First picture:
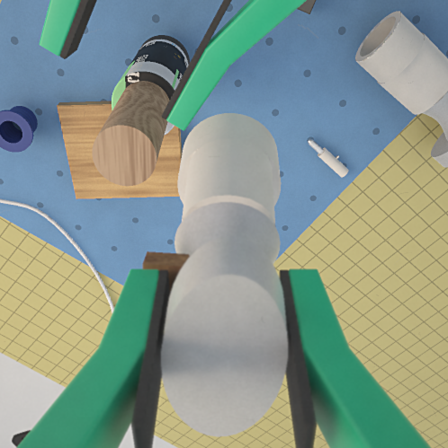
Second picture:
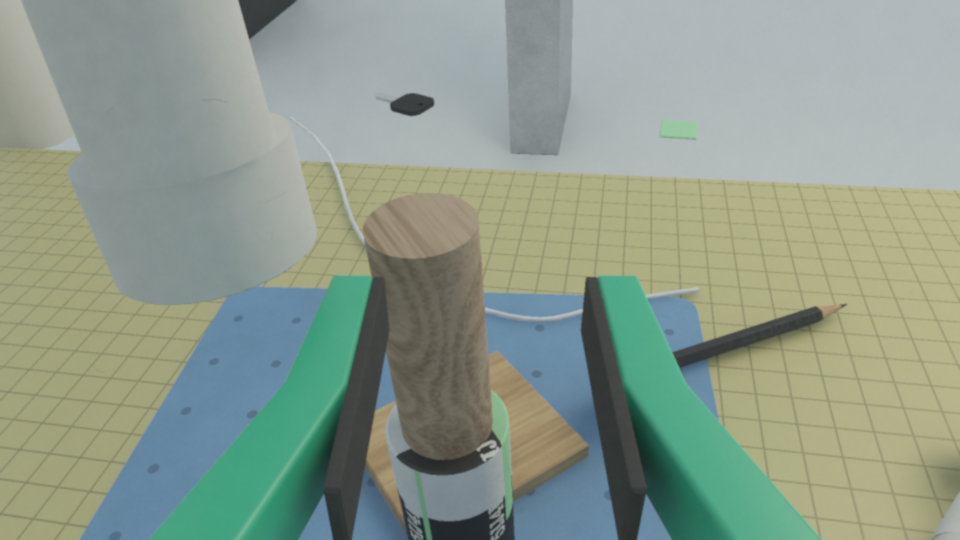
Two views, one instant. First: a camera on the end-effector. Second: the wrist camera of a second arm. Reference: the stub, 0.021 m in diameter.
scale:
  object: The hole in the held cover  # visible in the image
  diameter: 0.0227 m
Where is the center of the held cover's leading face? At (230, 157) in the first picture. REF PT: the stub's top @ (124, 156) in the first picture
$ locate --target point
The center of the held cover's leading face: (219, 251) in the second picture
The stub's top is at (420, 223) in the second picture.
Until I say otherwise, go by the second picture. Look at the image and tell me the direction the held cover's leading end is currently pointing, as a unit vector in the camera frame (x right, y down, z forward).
[0.10, 0.85, 0.51]

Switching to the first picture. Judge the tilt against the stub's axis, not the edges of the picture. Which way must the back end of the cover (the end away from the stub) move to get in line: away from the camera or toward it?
Toward it

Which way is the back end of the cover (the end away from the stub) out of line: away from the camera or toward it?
Away from the camera

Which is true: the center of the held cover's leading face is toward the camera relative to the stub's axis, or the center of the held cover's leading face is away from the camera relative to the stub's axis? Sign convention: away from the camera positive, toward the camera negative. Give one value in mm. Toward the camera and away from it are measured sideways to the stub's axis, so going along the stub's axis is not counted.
-12.1

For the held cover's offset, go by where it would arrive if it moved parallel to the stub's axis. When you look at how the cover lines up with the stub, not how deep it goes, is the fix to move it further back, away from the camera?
Yes

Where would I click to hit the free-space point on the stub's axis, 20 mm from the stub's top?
(113, 182)

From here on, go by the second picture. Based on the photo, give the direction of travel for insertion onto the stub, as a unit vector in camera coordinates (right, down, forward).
[0.05, 0.78, 0.62]

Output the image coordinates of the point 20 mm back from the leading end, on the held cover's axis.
(175, 122)

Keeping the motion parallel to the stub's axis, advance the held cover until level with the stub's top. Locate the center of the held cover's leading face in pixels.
(238, 306)

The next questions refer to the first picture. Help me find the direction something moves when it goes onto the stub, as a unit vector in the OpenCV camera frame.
[0.00, -0.56, 0.83]

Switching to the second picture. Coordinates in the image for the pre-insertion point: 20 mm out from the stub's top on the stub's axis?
(407, 121)

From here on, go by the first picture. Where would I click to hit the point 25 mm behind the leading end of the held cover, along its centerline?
(228, 203)

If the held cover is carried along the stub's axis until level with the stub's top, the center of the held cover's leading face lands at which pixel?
(229, 145)

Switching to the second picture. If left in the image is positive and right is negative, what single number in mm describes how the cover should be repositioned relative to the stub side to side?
-32.5 mm

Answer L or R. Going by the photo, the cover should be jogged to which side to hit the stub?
R

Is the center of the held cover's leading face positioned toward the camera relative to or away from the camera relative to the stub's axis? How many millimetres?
12.2 mm toward

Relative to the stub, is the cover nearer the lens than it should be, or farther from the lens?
Nearer
